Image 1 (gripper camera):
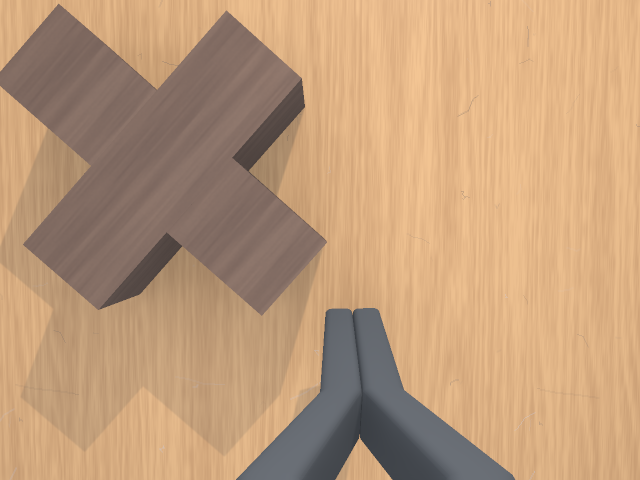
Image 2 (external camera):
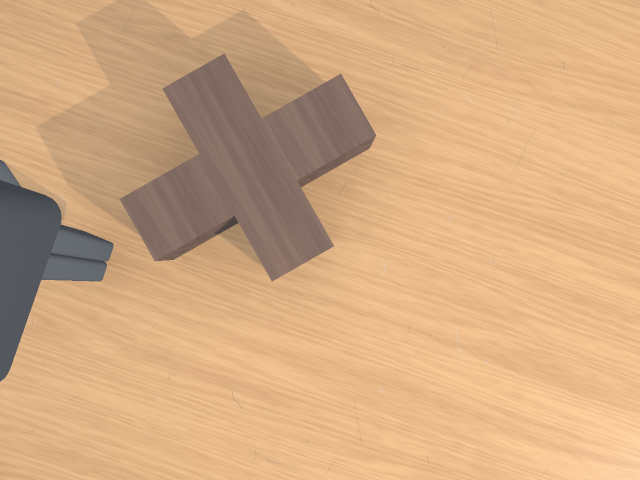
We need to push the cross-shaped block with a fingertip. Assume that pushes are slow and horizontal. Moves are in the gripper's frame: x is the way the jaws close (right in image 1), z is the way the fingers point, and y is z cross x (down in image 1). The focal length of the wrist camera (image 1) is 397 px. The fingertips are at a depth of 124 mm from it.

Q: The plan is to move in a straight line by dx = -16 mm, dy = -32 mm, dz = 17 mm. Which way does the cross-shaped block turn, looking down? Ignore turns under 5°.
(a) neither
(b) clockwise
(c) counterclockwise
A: c

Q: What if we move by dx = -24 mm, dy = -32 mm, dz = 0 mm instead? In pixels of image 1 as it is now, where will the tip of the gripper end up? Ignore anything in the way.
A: (267, 248)
